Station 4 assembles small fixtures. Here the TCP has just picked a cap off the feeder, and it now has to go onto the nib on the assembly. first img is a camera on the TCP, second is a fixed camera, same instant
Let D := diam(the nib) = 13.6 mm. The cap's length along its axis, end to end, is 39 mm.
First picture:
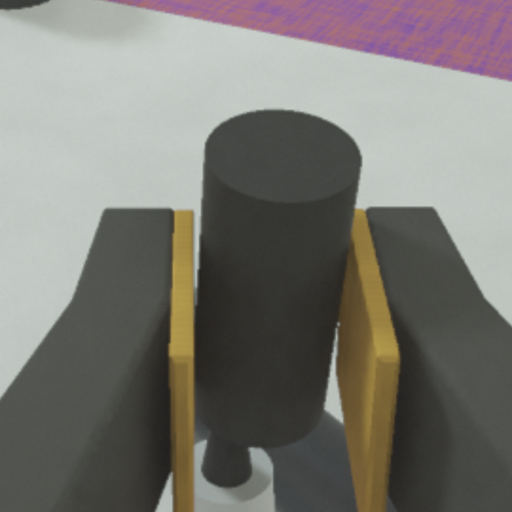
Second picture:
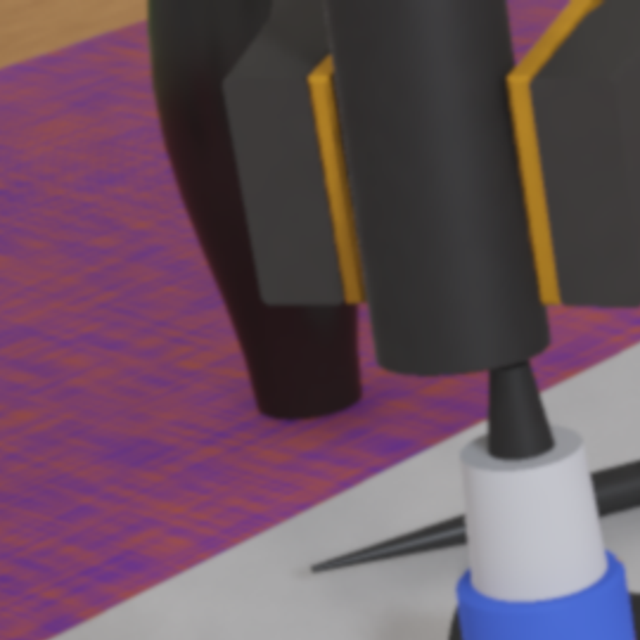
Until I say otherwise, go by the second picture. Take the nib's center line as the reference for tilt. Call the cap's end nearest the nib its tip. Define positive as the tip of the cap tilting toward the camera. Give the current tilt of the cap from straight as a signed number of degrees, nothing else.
6

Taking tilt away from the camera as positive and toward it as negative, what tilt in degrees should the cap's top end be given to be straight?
-6°

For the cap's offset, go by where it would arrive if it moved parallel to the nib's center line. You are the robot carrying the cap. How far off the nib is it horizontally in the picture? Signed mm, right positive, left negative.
-4 mm

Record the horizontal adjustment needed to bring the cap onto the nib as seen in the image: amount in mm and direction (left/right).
4 mm right

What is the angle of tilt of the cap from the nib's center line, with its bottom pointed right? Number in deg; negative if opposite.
-1

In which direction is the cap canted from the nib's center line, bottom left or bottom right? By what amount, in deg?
left, 1 deg

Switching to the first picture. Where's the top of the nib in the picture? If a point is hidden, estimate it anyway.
(228, 416)

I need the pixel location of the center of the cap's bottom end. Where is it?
(257, 397)

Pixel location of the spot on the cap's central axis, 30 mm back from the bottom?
(276, 216)

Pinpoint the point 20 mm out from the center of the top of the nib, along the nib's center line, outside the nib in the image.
(232, 290)

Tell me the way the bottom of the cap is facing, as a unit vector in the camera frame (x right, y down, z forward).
[-0.03, 0.79, 0.62]

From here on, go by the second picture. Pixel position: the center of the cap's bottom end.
(464, 353)

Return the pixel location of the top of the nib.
(508, 362)

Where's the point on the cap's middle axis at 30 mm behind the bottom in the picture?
(422, 51)

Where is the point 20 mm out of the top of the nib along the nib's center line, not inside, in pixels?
(480, 169)

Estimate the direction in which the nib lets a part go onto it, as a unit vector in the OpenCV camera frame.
[0.06, 0.90, 0.44]

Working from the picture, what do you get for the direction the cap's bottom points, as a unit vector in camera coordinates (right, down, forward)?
[0.07, 0.94, 0.33]

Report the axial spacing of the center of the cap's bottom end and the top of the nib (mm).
2 mm

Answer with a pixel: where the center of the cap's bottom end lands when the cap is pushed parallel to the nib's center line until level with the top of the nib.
(466, 369)

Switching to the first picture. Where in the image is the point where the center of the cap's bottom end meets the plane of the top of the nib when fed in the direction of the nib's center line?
(257, 407)

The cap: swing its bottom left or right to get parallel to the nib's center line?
right

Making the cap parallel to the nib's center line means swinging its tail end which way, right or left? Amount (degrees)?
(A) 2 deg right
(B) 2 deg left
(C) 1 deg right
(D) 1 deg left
B
